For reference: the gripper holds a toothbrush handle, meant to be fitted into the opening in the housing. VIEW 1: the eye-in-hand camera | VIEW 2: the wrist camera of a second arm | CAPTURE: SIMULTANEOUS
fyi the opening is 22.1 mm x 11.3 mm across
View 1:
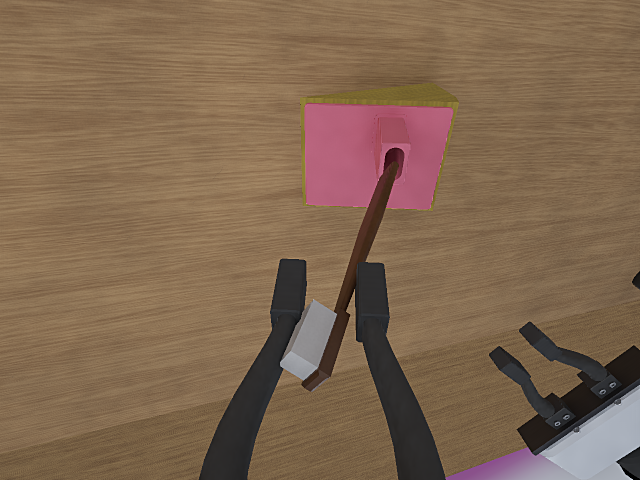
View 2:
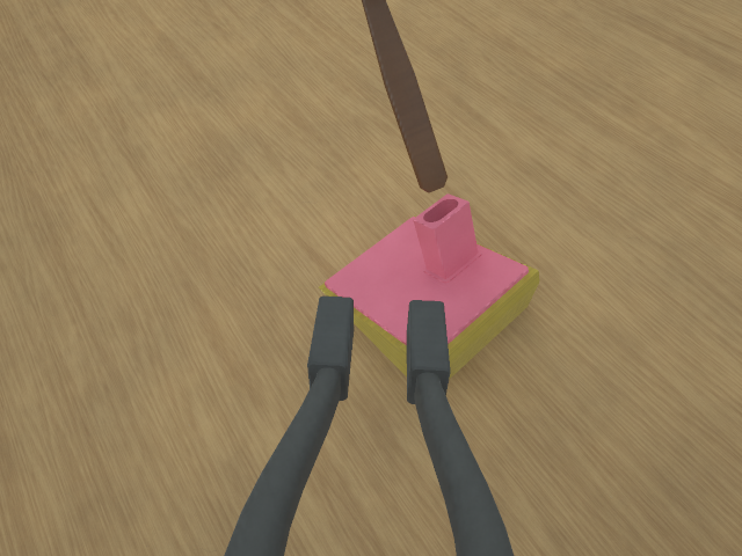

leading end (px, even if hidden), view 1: (389, 169)
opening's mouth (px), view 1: (393, 164)
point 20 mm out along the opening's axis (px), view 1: (396, 182)
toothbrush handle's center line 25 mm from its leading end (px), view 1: (382, 190)
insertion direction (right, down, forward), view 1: [0.05, -0.65, 0.76]
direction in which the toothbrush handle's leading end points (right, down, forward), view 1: [0.29, -0.56, 0.77]
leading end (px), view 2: (436, 189)
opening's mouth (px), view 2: (440, 210)
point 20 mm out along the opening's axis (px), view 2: (433, 178)
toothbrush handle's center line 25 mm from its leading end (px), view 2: (421, 144)
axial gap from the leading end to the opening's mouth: 10.8 mm
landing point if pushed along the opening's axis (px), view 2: (439, 205)
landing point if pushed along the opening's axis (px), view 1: (388, 160)
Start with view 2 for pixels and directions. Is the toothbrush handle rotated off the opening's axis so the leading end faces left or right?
right
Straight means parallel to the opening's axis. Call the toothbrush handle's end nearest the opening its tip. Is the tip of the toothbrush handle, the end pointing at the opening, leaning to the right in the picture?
Yes
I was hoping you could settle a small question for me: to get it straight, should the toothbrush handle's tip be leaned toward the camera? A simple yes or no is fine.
No
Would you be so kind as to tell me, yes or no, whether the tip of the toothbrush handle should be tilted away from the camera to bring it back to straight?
Yes
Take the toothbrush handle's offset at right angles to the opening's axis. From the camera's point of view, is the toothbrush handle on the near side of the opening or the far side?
The far side.
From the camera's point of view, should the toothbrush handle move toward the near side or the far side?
Toward the near side.
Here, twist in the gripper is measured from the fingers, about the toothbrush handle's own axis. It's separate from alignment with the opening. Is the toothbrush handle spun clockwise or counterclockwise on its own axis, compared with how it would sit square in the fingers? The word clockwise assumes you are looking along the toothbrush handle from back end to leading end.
clockwise
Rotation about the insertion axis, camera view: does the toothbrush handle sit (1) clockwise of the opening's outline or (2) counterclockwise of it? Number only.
1
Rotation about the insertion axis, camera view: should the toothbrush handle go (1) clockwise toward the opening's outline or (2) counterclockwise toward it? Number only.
2
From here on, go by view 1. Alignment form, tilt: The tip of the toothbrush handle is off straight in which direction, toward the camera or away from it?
The tip is off straight by 8° away from the camera.
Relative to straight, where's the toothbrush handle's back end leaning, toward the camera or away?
It's leaning toward the camera.
